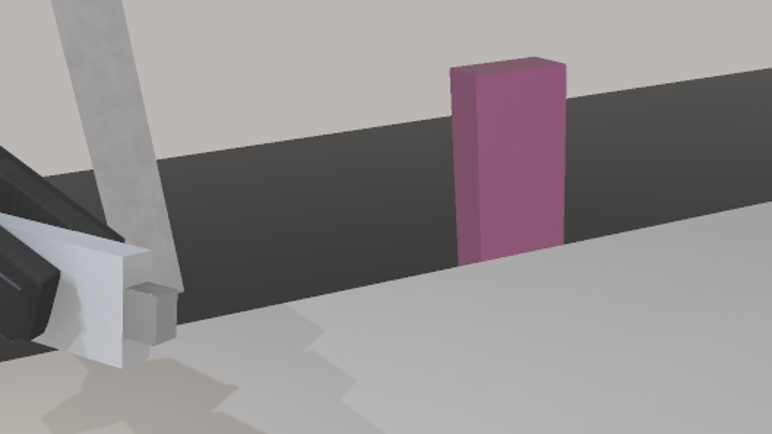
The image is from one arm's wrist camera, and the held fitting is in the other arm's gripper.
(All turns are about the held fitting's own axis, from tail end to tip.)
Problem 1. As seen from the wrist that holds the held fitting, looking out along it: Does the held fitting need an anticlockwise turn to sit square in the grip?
no
